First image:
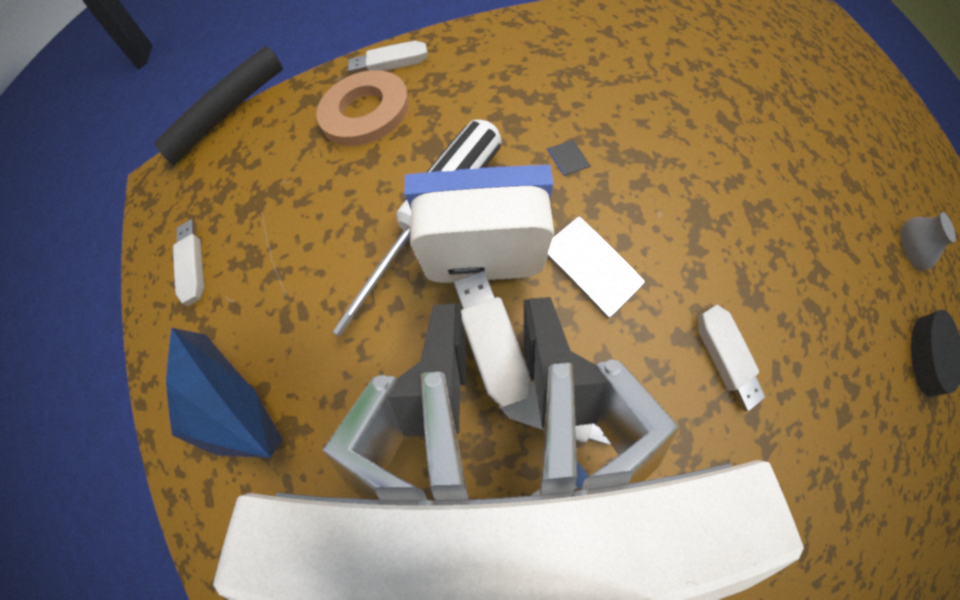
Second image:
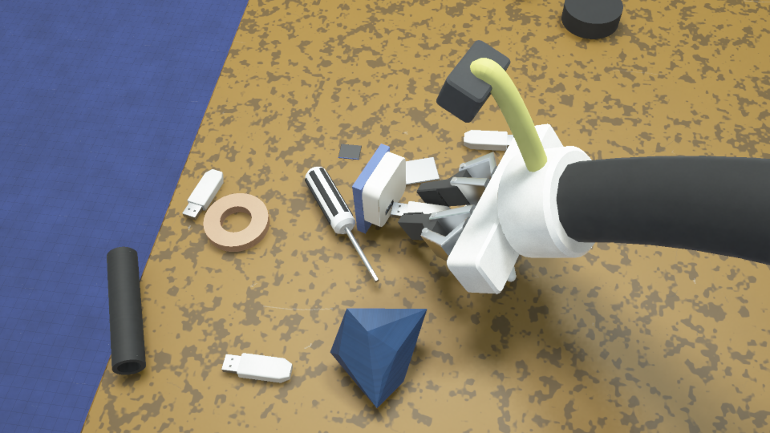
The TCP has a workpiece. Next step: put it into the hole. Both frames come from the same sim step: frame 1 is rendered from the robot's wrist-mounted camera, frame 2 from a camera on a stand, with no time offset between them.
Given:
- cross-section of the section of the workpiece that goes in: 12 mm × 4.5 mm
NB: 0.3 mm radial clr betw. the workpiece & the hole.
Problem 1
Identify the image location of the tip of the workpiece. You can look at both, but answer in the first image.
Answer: [469, 277]
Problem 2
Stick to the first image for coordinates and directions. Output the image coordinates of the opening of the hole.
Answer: [466, 270]
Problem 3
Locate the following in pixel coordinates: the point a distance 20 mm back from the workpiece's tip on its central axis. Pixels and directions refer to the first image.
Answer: [487, 326]
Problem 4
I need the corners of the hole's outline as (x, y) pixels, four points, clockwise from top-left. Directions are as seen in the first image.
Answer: [448, 269], [483, 267], [483, 272], [450, 274]
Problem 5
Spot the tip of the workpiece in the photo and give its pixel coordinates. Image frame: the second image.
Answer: [392, 209]
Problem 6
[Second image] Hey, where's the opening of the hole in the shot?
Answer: [389, 207]
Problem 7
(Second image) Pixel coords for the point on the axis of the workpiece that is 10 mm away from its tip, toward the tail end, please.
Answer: [404, 211]
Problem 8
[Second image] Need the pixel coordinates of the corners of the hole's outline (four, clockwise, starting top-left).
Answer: [393, 199], [393, 203], [385, 215], [385, 211]
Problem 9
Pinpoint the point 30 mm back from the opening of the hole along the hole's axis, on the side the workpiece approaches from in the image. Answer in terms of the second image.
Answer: [424, 221]
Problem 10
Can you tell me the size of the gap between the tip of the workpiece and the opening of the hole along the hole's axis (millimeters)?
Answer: 1.8
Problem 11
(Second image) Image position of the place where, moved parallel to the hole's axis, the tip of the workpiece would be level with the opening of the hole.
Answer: [390, 208]
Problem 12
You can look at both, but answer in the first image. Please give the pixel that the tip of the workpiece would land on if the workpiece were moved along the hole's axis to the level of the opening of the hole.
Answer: [469, 273]
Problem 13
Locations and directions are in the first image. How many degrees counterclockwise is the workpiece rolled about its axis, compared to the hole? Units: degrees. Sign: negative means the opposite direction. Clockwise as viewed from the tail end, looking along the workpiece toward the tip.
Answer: 0.7
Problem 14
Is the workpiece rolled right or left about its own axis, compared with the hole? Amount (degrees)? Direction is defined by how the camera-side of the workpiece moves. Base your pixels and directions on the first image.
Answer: 0.7° left
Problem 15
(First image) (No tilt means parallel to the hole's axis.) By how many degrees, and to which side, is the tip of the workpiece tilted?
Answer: 16.1° to the left
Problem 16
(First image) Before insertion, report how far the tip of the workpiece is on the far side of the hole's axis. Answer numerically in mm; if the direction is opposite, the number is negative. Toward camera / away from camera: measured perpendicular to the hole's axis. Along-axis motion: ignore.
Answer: 3.0
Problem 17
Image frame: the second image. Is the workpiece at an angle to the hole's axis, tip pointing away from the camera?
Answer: No
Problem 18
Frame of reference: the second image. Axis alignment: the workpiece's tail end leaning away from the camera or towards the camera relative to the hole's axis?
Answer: Away
